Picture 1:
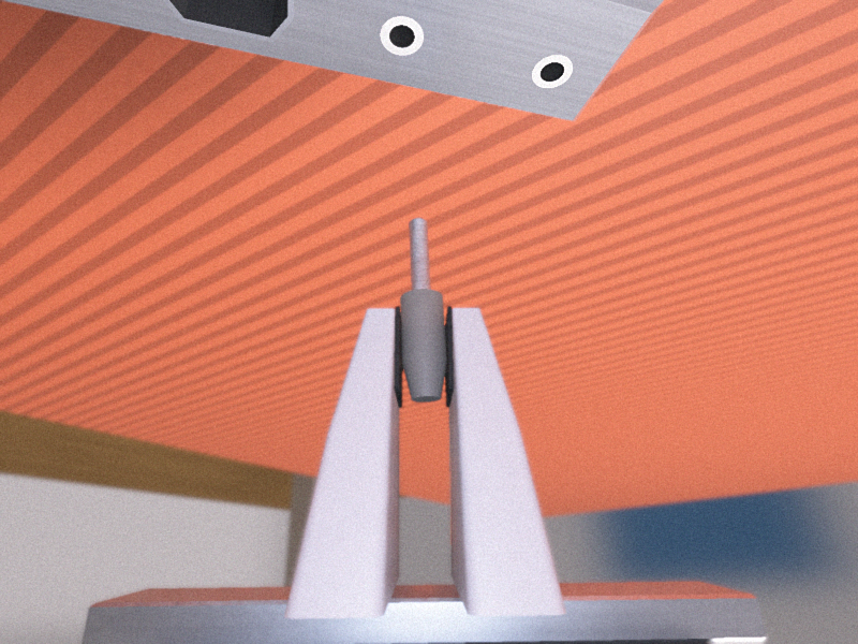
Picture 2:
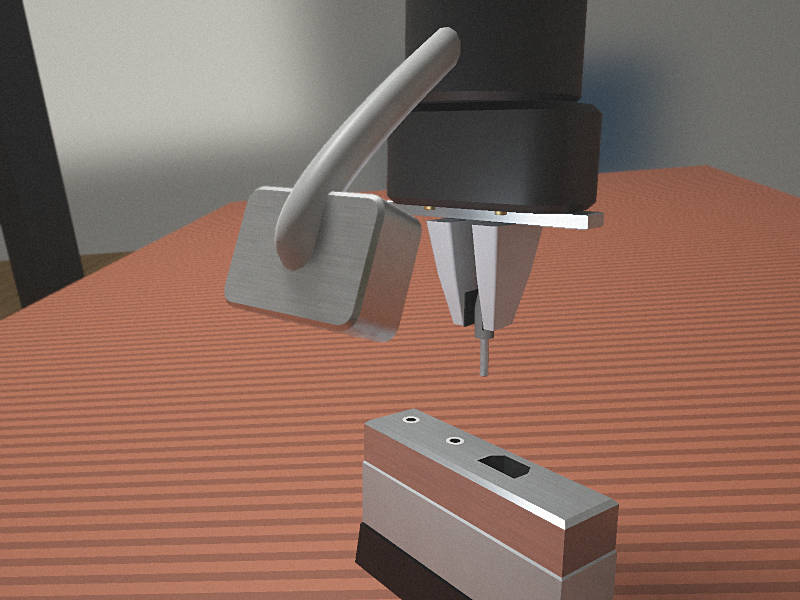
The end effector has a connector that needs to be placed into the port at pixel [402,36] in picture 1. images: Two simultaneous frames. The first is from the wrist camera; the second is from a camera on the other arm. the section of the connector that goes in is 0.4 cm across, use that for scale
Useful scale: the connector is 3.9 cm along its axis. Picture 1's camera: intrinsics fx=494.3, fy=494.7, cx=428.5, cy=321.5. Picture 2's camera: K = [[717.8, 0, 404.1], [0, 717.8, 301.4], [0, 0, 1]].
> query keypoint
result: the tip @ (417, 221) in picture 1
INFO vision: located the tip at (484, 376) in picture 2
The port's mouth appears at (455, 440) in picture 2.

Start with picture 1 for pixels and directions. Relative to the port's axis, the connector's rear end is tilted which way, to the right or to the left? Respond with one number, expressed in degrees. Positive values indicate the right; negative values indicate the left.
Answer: 2.2
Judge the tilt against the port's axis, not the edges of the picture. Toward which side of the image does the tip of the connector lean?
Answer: Left
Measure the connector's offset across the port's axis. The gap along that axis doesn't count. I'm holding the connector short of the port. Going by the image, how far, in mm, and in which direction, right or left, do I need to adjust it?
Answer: 3.2 mm, left
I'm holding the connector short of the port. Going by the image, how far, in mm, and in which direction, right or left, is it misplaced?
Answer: 3.2 mm, right
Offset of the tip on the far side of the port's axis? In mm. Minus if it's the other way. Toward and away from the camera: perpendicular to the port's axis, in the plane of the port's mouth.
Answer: 26.5
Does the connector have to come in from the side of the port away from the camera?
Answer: Yes
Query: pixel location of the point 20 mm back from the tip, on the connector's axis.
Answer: (422, 307)
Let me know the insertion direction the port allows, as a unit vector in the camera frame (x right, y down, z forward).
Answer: [-0.01, -0.93, 0.36]
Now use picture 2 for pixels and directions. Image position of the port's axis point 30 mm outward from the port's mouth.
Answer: (457, 373)
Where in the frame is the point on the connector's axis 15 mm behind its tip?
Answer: (484, 343)
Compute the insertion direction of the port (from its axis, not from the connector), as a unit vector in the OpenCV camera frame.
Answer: [-0.01, 0.98, 0.21]
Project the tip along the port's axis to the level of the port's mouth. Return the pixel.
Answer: (482, 421)
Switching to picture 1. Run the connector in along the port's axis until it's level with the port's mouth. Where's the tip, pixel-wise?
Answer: (417, 140)
